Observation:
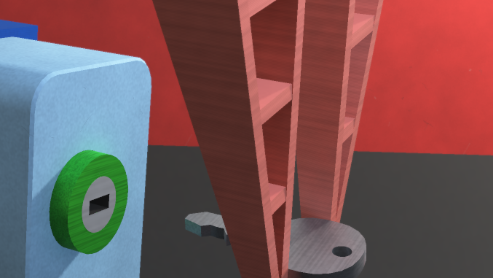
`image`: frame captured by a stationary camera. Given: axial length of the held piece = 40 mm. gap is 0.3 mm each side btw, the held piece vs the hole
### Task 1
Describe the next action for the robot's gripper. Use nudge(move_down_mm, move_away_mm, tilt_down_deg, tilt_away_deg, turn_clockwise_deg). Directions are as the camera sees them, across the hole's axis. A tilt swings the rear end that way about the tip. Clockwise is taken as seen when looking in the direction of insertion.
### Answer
nudge(1.3, -7.7, 1, -2, 14)

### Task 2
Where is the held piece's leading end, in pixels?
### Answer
(187, 221)

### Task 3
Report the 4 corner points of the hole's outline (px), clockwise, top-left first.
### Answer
(89, 200), (109, 193), (108, 207), (88, 215)

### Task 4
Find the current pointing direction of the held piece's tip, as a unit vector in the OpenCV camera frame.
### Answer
[-0.86, -0.18, 0.48]

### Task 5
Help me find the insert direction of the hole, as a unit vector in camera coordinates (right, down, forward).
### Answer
[-0.84, -0.19, 0.51]

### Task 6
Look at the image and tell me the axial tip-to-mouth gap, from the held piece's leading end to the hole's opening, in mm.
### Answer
18.6

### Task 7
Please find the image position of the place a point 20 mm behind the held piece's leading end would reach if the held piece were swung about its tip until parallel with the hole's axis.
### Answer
(268, 243)

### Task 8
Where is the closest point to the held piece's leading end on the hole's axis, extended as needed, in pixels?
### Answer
(169, 223)

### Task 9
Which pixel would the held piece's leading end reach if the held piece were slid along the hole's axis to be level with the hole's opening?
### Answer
(118, 203)

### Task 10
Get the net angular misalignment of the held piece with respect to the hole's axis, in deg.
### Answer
2.3
